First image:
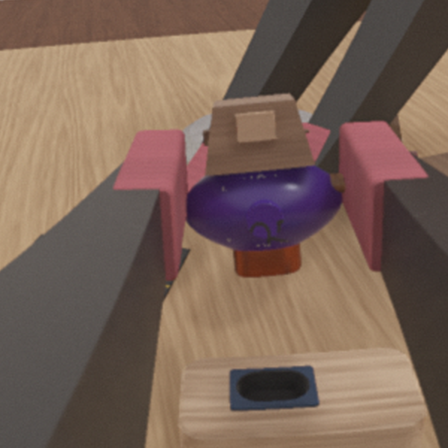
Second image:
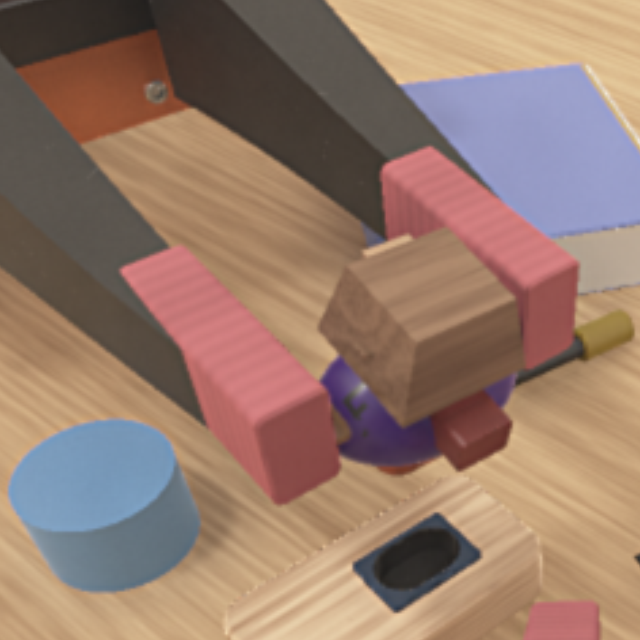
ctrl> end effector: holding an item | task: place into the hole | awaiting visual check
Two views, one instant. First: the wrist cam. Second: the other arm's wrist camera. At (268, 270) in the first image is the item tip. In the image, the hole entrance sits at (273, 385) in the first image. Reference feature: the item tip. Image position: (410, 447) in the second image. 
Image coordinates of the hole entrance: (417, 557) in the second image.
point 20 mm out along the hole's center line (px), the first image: (272, 316)
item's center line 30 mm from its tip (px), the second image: (427, 318)
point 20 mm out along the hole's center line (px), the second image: (404, 484)
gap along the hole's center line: 30.5 mm
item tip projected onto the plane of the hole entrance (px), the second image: (428, 564)
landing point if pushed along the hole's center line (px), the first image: (269, 378)
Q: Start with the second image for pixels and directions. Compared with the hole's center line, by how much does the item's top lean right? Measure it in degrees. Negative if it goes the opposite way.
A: 10
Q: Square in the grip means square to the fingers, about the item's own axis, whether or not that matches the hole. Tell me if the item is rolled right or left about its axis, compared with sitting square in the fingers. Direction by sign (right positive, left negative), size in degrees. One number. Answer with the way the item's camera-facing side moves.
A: 0
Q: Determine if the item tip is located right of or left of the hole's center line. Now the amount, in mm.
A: right, 1.8 mm
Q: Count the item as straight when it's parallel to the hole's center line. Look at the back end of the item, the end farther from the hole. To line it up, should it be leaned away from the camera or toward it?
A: Away
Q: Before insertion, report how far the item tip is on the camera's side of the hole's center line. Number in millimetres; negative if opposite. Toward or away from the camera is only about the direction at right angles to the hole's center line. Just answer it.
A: 2.1
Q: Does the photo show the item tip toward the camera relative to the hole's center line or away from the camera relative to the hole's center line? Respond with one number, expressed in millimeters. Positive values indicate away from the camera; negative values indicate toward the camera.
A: -2.1
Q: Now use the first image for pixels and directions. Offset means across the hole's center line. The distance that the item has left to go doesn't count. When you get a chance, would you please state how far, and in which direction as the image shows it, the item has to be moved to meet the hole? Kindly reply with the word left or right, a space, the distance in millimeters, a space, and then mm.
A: right 0.7 mm
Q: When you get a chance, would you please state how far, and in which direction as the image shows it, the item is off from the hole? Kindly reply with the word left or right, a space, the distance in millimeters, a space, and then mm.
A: left 0.7 mm
